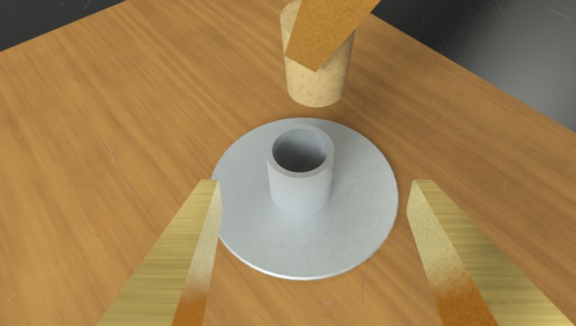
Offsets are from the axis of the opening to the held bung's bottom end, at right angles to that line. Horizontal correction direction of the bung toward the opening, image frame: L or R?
L
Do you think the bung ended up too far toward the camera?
No
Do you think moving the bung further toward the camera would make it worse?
No
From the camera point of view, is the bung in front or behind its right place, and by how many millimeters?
Behind, 9.7 mm
